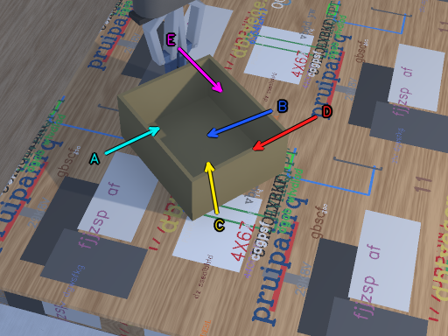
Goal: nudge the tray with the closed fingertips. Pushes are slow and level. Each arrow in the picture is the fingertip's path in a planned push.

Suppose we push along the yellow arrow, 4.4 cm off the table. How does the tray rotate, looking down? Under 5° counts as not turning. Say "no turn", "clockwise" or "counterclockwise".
no turn
